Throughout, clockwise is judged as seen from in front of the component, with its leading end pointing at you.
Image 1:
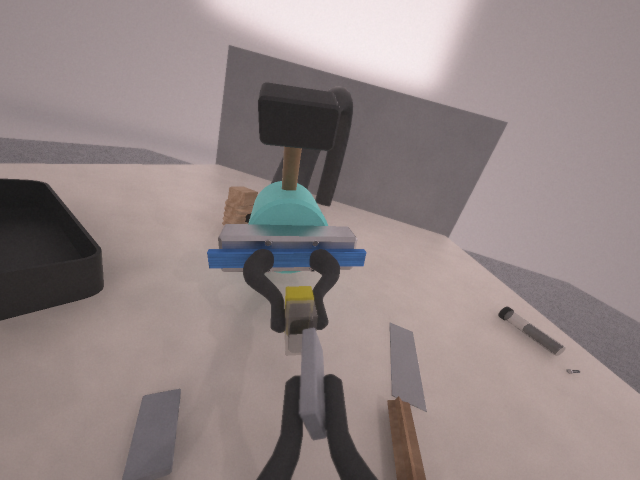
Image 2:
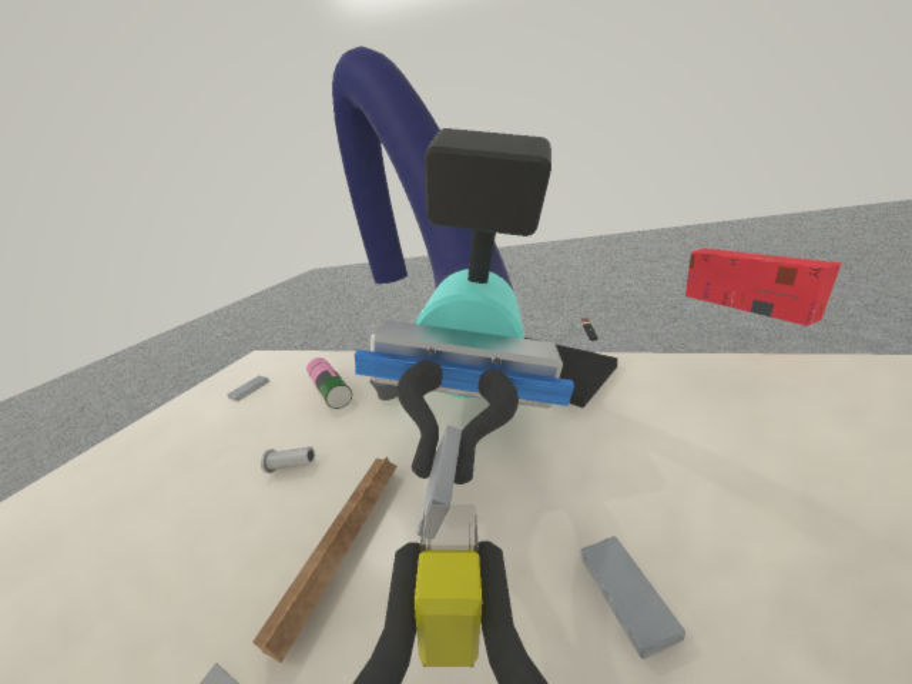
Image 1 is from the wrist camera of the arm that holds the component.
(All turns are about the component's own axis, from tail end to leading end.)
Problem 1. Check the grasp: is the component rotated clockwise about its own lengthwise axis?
yes
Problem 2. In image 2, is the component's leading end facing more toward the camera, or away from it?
toward
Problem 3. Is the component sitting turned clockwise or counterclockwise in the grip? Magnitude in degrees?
clockwise, 13°
